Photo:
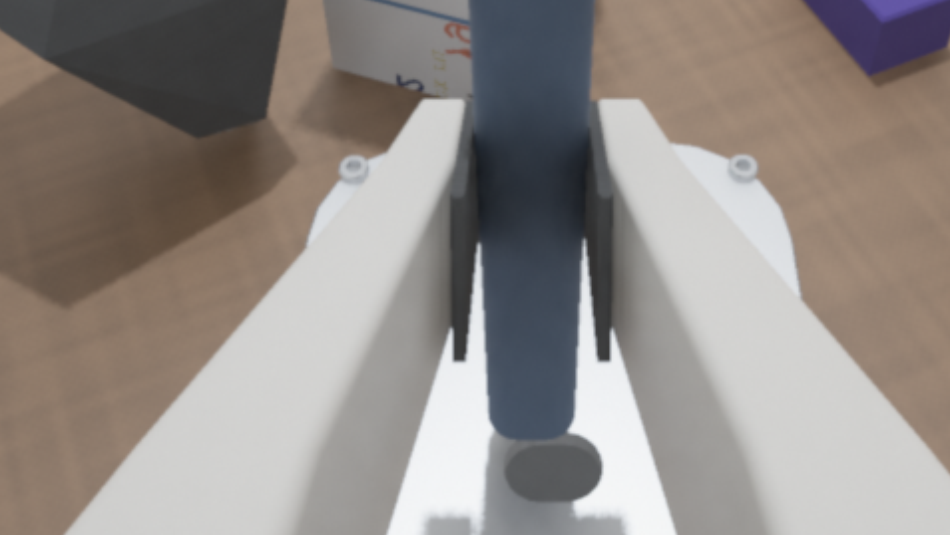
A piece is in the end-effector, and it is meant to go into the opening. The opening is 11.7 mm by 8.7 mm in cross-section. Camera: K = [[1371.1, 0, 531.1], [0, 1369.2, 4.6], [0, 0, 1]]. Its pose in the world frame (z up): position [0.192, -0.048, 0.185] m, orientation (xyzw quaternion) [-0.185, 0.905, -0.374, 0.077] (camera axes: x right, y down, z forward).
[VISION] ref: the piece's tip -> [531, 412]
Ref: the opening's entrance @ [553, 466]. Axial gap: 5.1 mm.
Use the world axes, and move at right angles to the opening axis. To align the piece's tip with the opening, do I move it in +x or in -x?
-x

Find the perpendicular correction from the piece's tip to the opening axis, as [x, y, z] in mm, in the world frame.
[-4.0, 2.7, 0.0]

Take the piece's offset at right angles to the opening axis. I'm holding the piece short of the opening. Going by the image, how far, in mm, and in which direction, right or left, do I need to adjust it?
2.6 mm, right

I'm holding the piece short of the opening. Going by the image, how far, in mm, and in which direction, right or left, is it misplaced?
2.6 mm, left

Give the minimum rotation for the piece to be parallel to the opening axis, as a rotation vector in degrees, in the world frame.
[0, 0, 0]

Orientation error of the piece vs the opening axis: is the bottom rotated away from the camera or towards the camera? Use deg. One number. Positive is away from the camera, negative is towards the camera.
0

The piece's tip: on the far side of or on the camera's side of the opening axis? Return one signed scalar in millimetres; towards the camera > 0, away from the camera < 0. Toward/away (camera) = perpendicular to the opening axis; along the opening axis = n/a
-4.0
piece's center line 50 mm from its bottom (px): [531, 139]
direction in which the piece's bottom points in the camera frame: [0.00, 0.71, 0.71]
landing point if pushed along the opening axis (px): [531, 434]
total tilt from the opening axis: 0°
